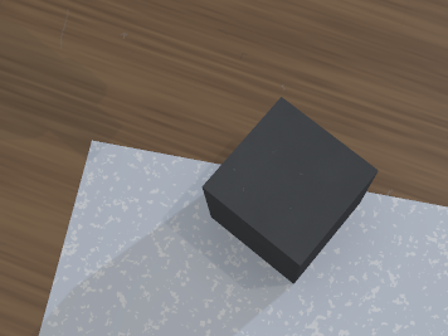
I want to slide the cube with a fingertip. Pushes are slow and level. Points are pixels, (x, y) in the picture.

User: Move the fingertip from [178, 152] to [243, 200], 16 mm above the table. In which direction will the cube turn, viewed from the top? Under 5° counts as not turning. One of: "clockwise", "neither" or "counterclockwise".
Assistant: counterclockwise
